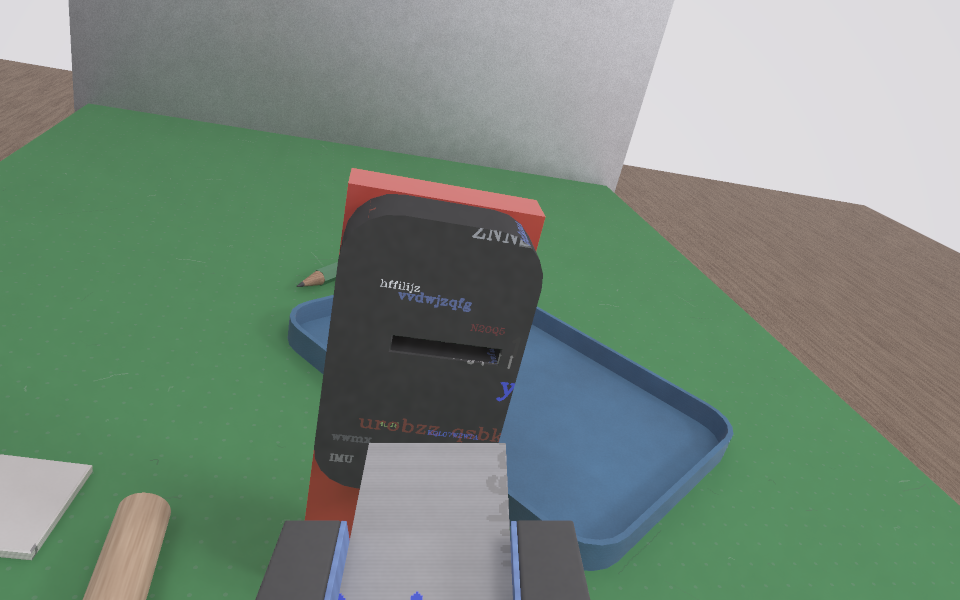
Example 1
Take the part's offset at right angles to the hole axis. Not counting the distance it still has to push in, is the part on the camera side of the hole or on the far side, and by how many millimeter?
On the camera side, 6 mm.
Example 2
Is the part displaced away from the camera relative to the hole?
No
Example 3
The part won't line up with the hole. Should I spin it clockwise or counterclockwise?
Spin it 12° clockwise.
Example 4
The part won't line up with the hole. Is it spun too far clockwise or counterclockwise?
It's spun 12° too far counterclockwise.
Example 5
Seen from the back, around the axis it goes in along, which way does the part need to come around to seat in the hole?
Clockwise
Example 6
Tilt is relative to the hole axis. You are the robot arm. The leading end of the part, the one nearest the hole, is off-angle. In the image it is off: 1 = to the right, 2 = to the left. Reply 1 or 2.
1
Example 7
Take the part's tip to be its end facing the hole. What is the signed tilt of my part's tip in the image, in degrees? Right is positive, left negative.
6°
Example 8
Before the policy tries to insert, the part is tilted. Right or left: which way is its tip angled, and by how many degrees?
Right, 6 degrees
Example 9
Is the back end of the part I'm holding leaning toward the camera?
No.
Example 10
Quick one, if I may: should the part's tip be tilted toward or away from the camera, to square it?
Away
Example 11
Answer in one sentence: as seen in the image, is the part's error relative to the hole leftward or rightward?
Its error is leftward.
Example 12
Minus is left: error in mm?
-3 mm
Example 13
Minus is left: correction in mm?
3 mm
